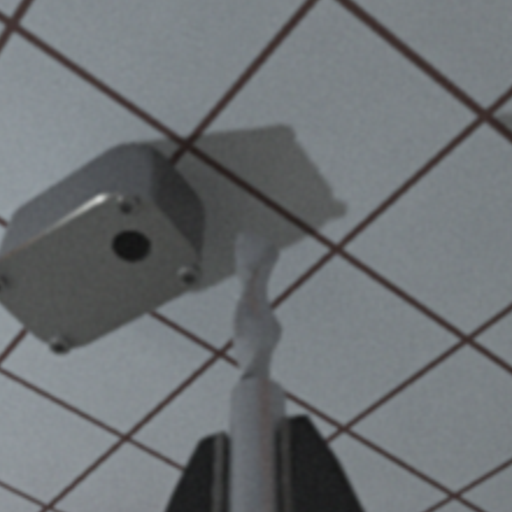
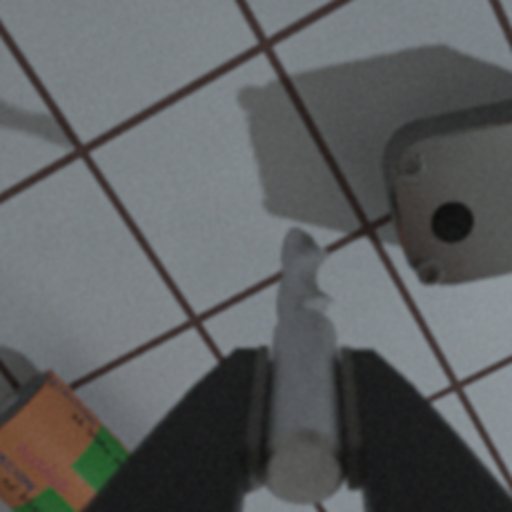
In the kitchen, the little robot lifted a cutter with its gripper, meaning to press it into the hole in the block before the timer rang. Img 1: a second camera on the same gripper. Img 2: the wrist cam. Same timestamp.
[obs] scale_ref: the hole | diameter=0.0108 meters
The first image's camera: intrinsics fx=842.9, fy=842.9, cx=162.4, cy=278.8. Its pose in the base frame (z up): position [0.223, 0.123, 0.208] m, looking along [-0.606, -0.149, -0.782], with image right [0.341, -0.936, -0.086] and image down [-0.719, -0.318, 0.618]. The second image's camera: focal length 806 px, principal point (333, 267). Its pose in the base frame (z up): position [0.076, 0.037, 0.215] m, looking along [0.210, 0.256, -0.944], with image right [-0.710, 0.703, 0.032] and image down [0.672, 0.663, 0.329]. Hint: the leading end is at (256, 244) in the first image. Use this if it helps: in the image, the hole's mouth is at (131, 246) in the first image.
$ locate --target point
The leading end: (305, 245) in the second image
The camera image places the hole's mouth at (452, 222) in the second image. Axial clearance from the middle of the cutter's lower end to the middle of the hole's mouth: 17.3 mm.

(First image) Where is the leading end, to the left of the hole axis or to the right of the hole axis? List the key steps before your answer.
Leading end at (256, 244), hole at (131, 246)
Gap along the axis ≈ 17.3 mm
Pushed straight in, it lands at (256, 204)
Its miss has a component of 120.1 px to the right
Scale that way ≈ 3.83 px/mm
Offset = 120.1 / 3.83 = 31.4 mm
=> Right

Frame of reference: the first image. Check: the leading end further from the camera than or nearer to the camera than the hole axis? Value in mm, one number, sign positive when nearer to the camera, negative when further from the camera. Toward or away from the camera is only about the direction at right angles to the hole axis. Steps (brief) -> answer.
The first image: leading end at (256, 244), hole at (131, 246)
The second image: leading end at (305, 245), hole at (452, 222)
Let g be the gap along the axis, d the offset away from the first image's camera, and s the offset to the right in the first image
s ≈ 31.3 mm
In the first image it looks -6.3 mm out along the axis: 0.6 g + 0.8 d - 0.09 s = -6.3
In the second image it looks -12.6 mm out along the axis: 0.33 g - 0.45 d - 0.83 s = -12.6
Solving: g = 17.1 mm, d = -17.2 mm
=> +17.2
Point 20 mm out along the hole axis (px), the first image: (122, 293)
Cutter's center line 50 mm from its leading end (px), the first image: (257, 396)
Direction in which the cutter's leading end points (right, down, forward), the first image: [0.08, -0.62, 0.78]
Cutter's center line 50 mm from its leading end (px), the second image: (304, 338)
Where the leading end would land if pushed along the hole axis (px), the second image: (305, 223)

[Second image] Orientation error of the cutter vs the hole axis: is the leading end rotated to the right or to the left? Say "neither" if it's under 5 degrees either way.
neither
